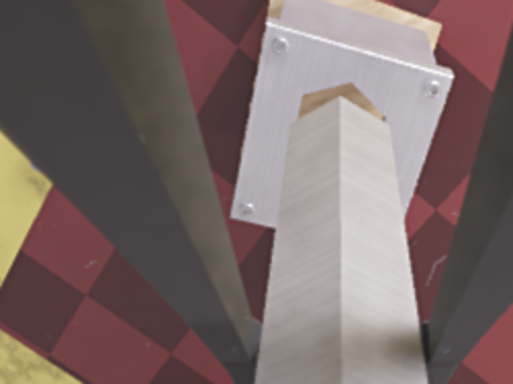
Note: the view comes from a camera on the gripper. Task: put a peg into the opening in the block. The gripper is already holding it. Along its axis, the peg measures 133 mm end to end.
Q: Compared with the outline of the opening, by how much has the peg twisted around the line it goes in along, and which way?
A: Anticlockwise, 15°.
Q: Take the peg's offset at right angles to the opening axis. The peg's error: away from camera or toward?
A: Toward the camera.
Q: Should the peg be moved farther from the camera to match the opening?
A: Yes
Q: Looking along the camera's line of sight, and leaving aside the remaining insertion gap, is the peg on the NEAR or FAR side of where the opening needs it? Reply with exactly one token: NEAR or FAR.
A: NEAR
